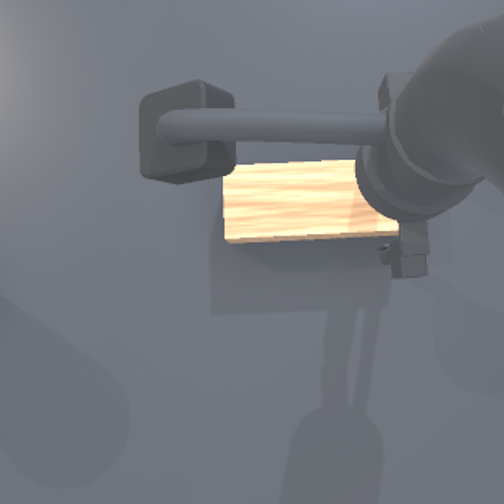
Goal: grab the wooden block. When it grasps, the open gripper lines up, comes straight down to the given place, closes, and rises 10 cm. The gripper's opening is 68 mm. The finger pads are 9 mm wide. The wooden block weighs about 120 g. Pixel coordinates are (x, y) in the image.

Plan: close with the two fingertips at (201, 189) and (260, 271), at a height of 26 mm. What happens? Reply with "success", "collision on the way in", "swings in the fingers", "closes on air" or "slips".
slips
